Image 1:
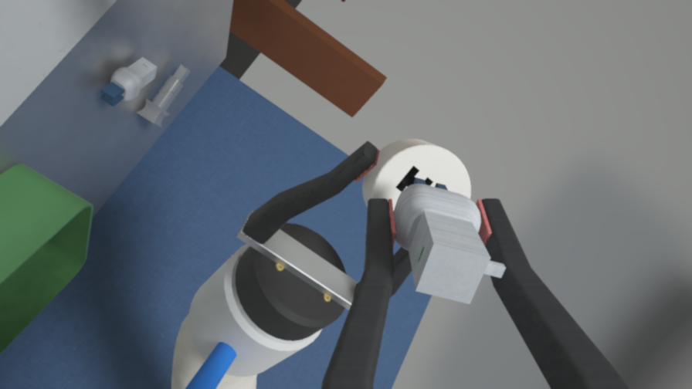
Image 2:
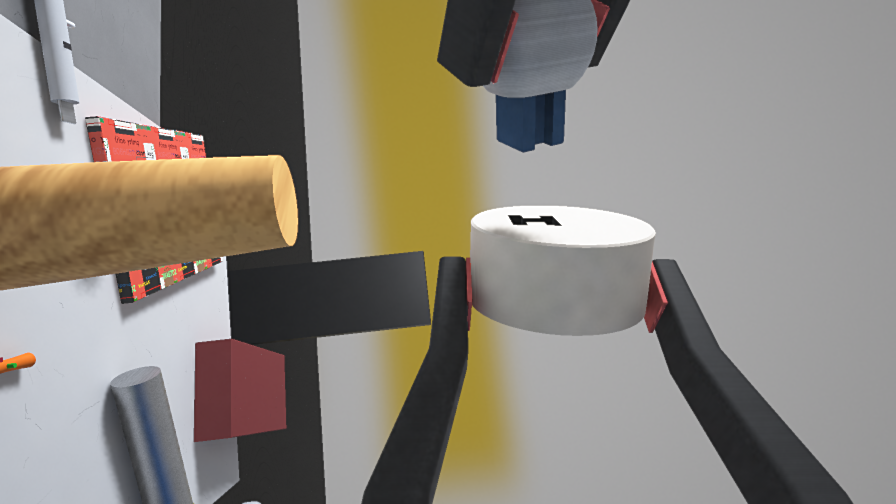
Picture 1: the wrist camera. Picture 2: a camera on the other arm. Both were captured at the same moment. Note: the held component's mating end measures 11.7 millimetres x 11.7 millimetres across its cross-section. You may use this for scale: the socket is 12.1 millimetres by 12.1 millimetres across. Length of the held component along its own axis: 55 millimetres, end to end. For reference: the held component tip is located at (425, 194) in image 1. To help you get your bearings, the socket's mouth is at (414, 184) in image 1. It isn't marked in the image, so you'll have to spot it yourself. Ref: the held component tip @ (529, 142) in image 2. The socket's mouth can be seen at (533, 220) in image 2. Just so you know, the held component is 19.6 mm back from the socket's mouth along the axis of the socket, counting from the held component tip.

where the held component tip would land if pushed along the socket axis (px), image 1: (409, 182)

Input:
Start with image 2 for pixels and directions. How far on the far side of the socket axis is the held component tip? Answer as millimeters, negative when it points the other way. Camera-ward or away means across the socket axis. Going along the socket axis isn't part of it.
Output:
-1.0

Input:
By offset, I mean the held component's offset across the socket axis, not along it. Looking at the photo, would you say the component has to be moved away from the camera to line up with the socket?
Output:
Yes
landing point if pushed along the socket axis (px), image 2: (525, 220)

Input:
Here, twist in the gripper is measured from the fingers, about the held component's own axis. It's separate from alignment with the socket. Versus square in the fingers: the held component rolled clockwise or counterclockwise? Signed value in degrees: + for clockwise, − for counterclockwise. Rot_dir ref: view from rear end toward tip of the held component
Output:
14
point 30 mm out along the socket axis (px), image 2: (541, 98)

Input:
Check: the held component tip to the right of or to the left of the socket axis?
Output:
left

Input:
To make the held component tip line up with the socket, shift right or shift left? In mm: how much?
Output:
right, 2.1 mm

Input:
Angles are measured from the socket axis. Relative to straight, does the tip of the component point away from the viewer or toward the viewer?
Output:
away

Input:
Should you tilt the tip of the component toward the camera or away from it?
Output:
toward

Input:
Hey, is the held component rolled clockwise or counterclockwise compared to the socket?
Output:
counterclockwise

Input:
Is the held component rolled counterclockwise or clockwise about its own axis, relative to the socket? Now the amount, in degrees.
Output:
counterclockwise, 25°
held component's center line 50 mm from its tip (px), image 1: (448, 264)
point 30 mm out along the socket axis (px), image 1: (440, 204)
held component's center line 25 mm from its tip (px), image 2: (530, 32)
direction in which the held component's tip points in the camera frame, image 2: [0.07, 0.87, 0.48]

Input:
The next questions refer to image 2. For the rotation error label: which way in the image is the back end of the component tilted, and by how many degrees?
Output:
Left, 3°
